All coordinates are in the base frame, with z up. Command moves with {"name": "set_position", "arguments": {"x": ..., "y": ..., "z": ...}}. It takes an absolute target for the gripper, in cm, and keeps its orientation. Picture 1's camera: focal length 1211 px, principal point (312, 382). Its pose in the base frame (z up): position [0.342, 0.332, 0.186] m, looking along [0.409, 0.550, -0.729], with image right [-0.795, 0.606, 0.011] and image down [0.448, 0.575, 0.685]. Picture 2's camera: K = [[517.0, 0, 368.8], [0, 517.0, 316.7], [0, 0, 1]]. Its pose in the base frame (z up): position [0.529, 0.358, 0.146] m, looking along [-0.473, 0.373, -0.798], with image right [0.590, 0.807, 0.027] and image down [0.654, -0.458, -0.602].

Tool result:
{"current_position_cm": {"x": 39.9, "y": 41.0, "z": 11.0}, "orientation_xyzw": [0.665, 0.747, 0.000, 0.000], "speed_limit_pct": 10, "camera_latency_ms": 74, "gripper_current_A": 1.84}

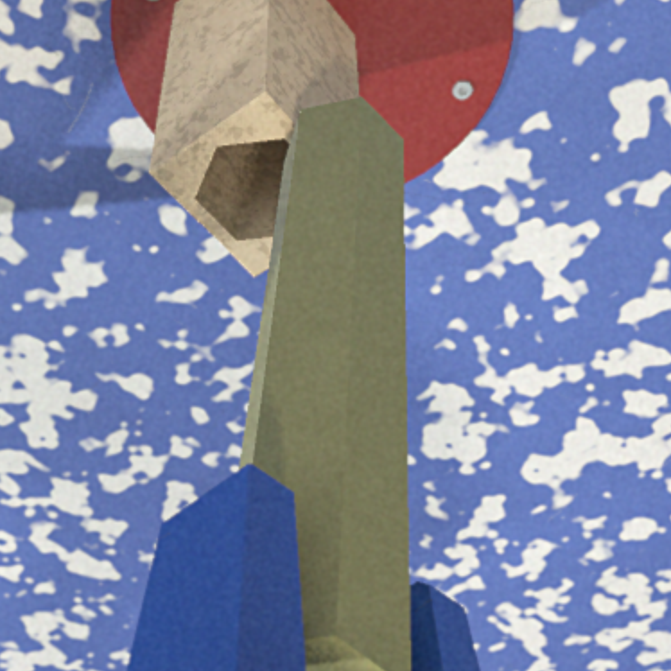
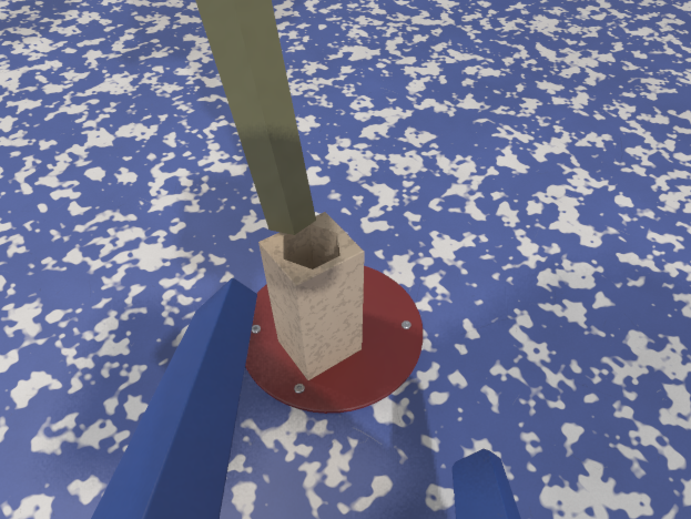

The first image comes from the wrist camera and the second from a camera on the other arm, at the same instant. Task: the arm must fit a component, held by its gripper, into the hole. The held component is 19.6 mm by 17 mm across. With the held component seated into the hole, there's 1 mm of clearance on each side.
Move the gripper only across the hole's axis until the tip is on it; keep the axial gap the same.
{"name": "set_position", "arguments": {"x": 41.5, "y": 40.8, "z": 11.0}}
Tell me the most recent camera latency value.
74 ms
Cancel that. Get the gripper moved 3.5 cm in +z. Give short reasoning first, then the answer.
Now at {"x": 39.9, "y": 41.0, "z": 11.0}
Move by {"x": 0.0, "y": 0.0, "z": 3.5}
x: 39.9 + 0.0 = 39.9
y: 41.0 + 0.0 = 41.0
z: 11.0 + 3.5 = 14.5
Answer: {"name": "set_position", "arguments": {"x": 39.9, "y": 41.0, "z": 14.5}}
